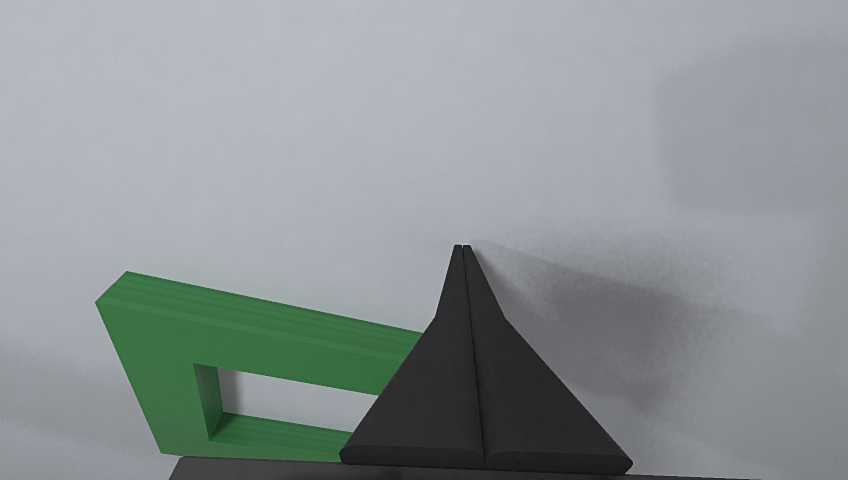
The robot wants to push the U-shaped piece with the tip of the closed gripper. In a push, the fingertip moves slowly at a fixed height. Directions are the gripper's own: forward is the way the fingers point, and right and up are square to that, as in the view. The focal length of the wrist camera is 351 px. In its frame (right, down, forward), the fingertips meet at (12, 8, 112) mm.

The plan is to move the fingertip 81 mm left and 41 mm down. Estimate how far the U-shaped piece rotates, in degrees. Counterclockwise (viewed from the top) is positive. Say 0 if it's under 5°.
12

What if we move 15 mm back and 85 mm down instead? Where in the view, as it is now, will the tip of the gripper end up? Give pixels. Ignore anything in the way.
(446, 432)

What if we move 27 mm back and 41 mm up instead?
(484, 199)

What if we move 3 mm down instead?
(459, 269)
